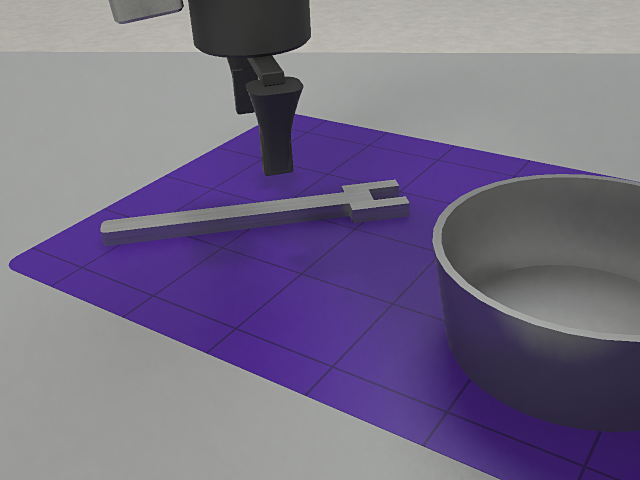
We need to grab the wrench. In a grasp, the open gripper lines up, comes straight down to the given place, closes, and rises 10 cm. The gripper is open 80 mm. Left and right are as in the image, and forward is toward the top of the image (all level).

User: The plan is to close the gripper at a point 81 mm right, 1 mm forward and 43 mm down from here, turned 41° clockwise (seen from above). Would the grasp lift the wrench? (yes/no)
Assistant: no

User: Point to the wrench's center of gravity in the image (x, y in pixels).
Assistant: (269, 213)
